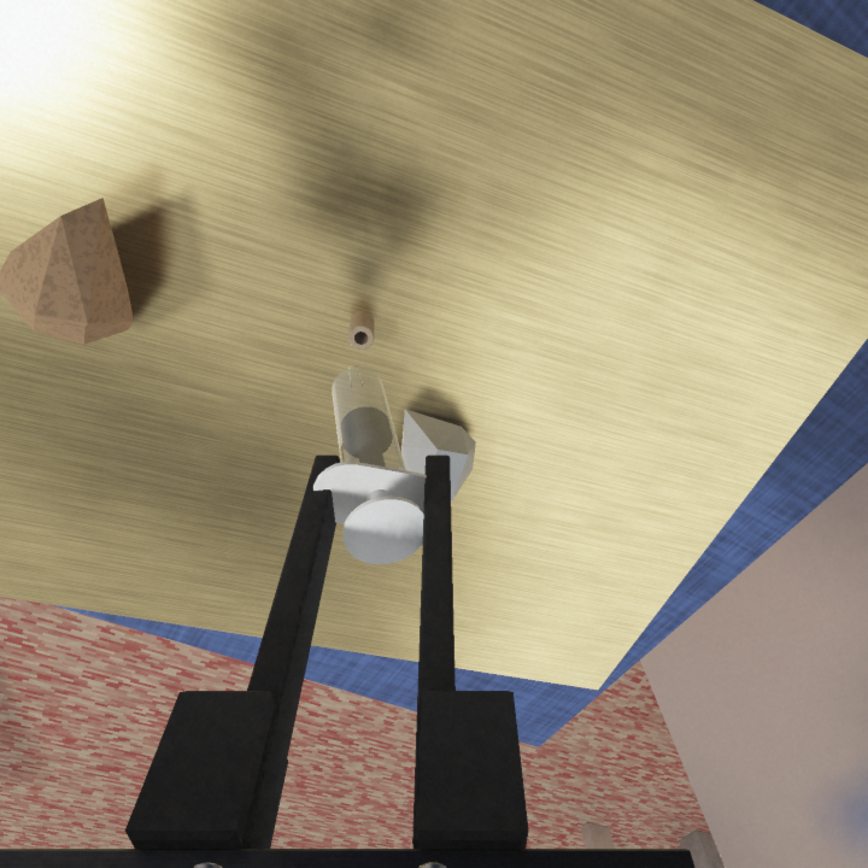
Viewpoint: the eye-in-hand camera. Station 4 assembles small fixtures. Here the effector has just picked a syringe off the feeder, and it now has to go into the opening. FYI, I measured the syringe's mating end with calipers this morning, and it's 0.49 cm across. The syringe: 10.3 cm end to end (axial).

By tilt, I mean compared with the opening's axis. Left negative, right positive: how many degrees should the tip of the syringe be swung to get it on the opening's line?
7°
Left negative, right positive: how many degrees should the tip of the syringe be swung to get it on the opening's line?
7°
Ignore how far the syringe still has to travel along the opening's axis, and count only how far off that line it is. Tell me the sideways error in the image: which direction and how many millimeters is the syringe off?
Left, 2.4 mm
